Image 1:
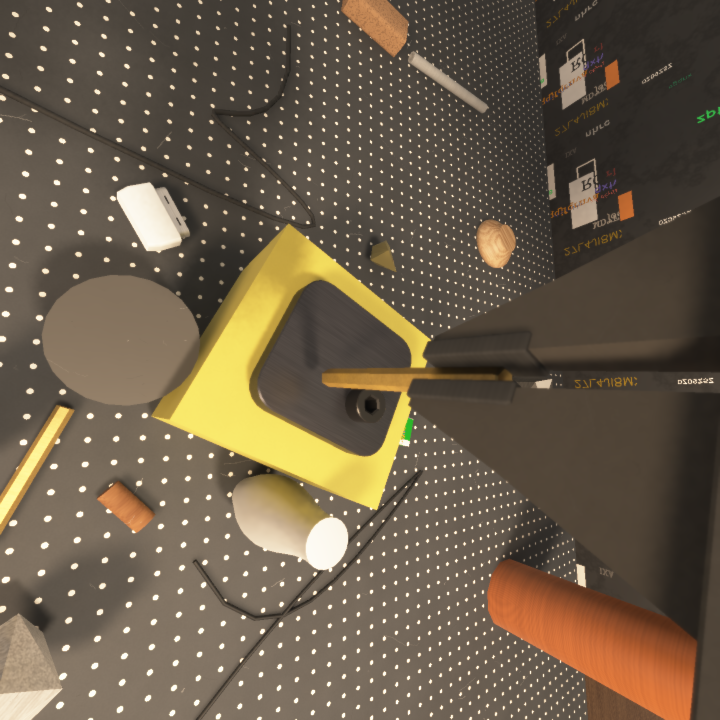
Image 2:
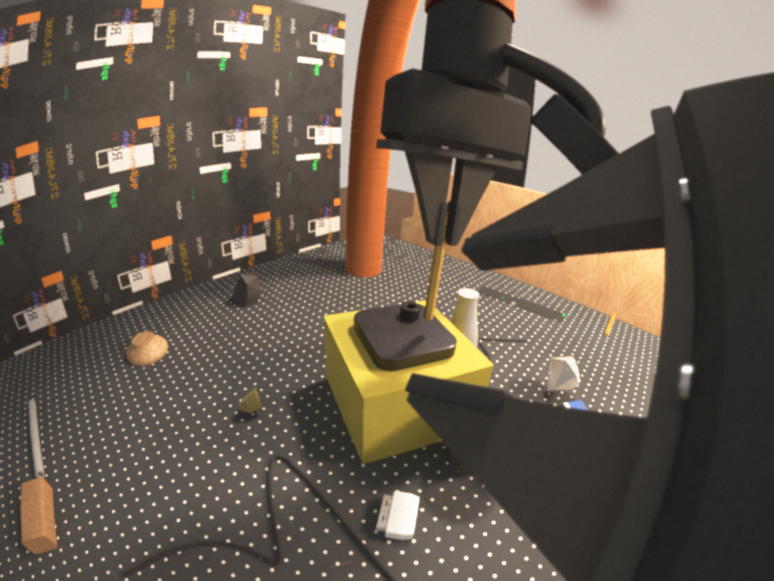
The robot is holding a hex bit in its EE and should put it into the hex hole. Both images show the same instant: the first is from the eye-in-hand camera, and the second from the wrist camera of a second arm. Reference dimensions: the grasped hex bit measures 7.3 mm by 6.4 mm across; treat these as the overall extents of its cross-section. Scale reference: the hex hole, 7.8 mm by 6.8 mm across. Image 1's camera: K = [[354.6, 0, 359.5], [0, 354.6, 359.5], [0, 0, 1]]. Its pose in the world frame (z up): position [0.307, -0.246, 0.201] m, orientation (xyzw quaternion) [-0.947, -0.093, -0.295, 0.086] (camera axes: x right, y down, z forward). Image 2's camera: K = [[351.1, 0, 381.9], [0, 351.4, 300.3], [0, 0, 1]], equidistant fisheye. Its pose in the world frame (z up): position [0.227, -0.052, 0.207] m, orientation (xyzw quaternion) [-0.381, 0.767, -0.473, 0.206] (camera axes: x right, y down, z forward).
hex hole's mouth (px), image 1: [372, 404]
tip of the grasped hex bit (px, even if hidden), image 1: [328, 377]
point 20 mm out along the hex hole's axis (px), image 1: [401, 404]
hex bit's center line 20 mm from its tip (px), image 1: [355, 378]
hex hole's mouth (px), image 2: [410, 305]
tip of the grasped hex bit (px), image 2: [427, 318]
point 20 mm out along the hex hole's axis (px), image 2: [412, 283]
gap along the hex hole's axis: 3.3 mm
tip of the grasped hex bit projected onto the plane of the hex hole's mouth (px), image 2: [427, 322]
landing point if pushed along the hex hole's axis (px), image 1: [324, 378]
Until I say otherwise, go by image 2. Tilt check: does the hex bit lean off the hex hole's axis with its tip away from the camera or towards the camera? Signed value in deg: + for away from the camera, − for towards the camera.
-4
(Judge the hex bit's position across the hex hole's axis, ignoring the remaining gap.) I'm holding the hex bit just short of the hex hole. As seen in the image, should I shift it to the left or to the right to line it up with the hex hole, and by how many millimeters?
To the left, 14.5 mm
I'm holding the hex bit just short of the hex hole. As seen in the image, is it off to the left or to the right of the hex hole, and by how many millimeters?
To the right, 14.5 mm
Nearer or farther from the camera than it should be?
nearer
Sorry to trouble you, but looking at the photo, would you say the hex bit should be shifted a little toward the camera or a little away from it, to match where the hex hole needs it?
away
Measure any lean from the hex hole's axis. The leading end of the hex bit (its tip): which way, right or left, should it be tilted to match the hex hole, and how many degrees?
Right, 3°
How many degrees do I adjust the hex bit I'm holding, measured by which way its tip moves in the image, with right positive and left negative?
3°
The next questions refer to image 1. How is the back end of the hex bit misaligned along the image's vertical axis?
Tilted down
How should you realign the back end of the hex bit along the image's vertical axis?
Tilt it up
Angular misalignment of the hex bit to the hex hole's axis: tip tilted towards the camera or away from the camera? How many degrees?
0 degrees
